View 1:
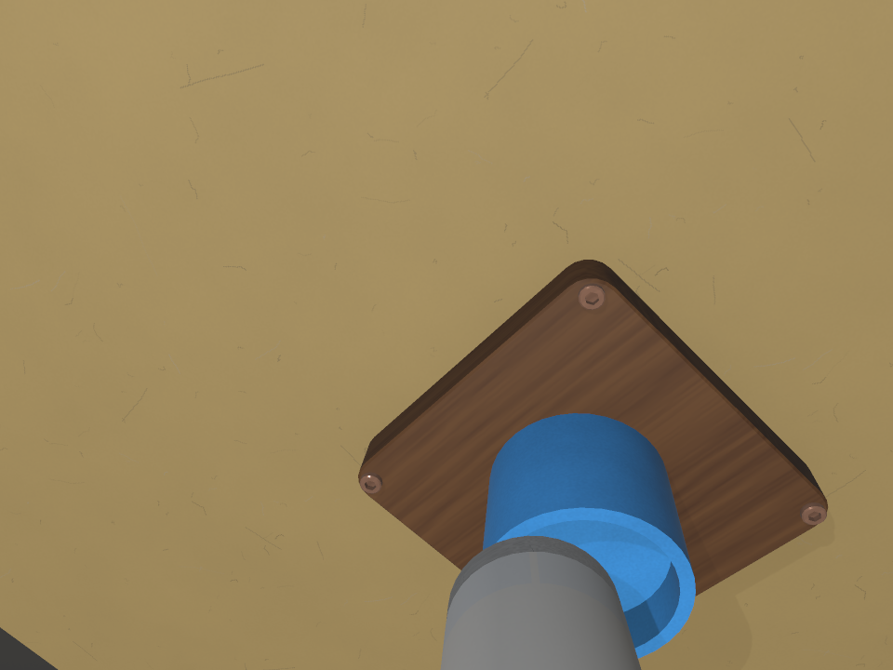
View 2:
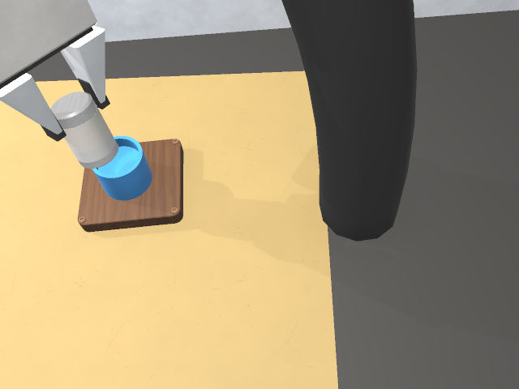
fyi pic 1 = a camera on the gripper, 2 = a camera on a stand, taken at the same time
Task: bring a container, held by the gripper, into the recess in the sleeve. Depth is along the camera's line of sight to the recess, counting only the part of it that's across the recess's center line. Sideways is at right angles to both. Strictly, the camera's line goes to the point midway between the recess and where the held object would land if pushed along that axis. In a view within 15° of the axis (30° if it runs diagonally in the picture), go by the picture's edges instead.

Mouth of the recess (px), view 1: [585, 592]
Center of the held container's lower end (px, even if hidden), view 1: [533, 610]
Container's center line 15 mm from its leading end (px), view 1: [537, 651]
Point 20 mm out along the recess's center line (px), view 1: [590, 662]
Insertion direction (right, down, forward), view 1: [0.12, -0.44, 0.89]
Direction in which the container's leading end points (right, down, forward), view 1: [0.07, -0.20, 0.98]
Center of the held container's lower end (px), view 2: [100, 155]
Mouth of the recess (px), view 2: [116, 156]
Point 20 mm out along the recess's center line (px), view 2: [109, 143]
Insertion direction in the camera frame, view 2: [0.07, 0.54, 0.84]
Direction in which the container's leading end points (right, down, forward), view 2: [0.22, 0.69, 0.69]
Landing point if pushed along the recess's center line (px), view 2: [103, 162]
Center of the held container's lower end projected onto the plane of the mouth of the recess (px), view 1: [533, 575]
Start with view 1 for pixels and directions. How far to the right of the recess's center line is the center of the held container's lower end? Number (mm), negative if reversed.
-12.2
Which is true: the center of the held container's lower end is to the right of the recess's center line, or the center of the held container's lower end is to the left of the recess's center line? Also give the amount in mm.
12.2 mm left
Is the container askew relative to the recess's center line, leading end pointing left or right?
Left
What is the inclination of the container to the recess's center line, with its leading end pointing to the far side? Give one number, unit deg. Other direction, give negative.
14
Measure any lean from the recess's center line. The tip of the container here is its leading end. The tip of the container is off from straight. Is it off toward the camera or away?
away
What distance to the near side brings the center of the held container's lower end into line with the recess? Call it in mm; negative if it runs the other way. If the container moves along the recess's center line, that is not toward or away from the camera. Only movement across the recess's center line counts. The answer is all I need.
-5.0
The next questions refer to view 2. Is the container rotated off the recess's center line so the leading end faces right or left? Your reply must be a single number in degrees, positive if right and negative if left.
2
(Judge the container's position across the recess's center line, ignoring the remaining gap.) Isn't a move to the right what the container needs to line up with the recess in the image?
Yes
